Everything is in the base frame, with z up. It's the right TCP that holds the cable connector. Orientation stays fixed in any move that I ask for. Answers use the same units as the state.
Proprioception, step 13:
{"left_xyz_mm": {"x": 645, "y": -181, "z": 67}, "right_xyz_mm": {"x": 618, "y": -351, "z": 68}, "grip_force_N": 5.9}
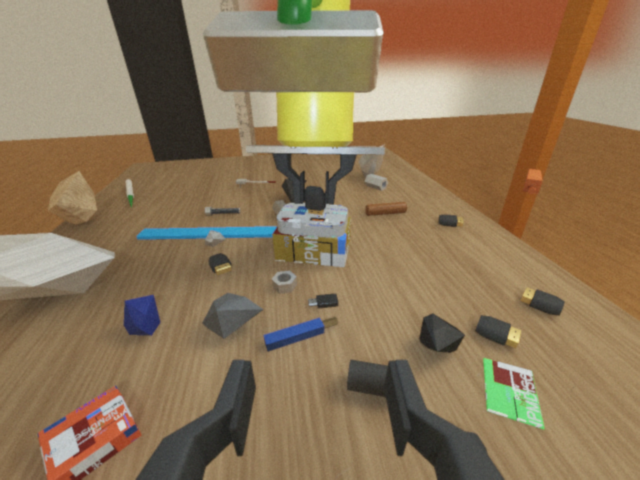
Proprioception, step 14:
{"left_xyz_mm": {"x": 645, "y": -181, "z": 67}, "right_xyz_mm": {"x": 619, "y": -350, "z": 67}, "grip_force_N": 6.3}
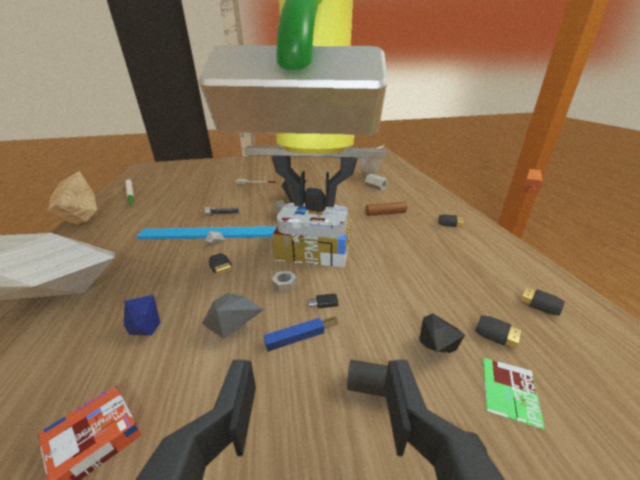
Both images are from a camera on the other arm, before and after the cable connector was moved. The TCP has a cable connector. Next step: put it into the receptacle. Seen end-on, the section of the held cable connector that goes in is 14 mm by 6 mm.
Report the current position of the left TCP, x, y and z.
{"x": 645, "y": -181, "z": 67}

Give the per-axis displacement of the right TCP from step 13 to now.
{"x": 1, "y": 1, "z": -1}
